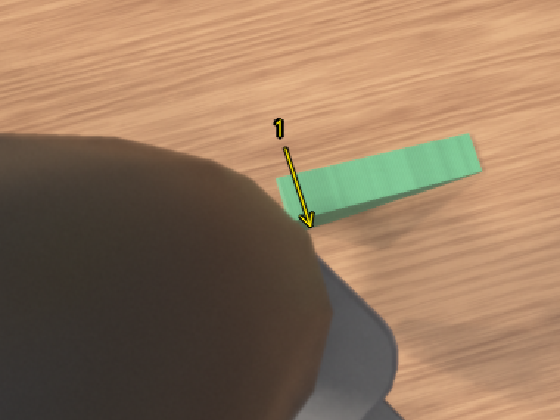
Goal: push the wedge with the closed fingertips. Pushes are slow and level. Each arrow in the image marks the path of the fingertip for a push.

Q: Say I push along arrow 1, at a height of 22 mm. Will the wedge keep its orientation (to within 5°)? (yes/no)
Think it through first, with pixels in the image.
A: The push goes from (285, 148) to (310, 226).
In the image, it goes mostly down.
The center of mass is at (357, 186).
The push's line passes left of the center of mass.
Pushing down, left of the center of mass, turns it counterclockwise.
Answer: no
